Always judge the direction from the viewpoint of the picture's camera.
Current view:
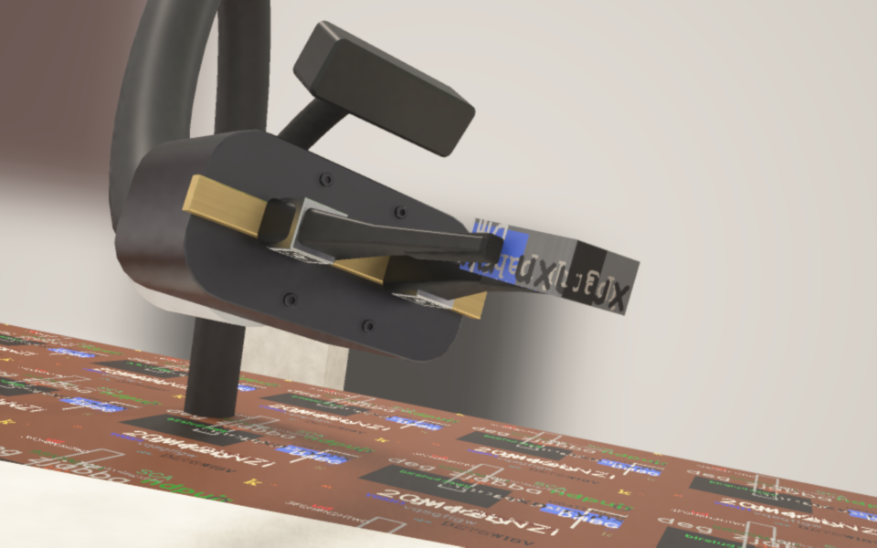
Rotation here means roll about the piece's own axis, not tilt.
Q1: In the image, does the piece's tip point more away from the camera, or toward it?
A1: toward

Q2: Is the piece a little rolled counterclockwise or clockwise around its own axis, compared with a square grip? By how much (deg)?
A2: counterclockwise, 5 deg
